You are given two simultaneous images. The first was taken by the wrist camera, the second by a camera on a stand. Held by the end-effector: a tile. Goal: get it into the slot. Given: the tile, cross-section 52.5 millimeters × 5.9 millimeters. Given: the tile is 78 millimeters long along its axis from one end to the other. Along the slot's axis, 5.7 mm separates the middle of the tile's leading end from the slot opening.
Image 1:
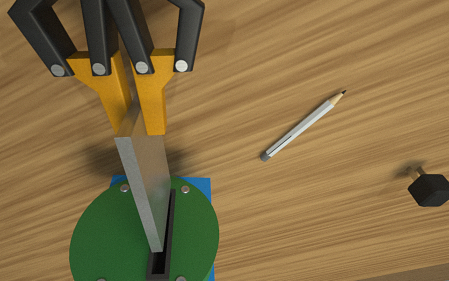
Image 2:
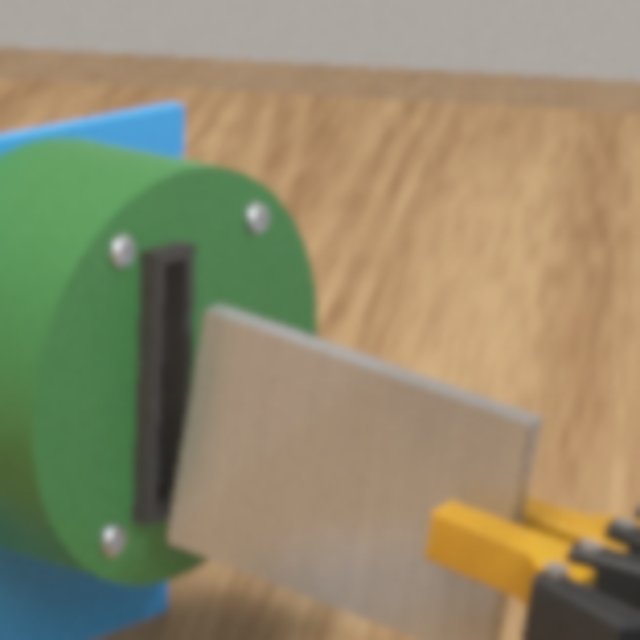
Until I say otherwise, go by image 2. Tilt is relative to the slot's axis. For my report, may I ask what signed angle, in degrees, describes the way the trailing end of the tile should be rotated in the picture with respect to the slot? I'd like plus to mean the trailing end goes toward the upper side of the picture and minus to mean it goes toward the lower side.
+5°

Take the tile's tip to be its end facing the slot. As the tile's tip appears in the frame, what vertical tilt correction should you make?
Tip tilted down

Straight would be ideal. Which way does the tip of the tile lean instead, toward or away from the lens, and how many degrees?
Toward the lens, 11°

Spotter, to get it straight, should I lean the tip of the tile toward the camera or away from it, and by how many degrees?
Away from the camera, 11°

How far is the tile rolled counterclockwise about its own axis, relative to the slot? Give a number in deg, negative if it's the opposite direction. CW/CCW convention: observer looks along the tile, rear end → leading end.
0

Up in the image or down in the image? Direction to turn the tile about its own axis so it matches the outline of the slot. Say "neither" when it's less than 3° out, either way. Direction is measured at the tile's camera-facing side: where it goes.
neither

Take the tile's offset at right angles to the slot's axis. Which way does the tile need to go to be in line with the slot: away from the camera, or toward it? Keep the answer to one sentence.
It needs to go toward the camera.
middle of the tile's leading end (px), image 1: [162, 213]
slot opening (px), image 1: [162, 228]
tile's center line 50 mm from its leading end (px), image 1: [148, 152]
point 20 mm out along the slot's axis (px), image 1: [162, 212]
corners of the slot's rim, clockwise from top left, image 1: [161, 191], [171, 192], [164, 274], [151, 274]
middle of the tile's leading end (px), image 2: [192, 423]
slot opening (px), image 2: [171, 385]
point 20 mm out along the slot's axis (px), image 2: [244, 403]
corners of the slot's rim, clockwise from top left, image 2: [164, 264], [187, 258], [179, 503], [156, 511]
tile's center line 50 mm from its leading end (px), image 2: [395, 498]
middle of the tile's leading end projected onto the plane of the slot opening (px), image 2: [172, 417]
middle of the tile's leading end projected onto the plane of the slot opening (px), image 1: [163, 217]
